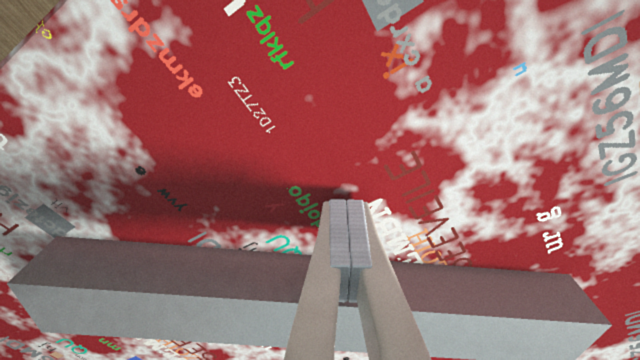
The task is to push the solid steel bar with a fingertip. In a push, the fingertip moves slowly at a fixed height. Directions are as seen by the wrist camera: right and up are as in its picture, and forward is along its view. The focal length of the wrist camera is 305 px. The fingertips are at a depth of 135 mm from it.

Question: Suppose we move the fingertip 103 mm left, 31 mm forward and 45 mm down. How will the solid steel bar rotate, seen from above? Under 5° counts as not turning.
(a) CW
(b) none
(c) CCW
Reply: c
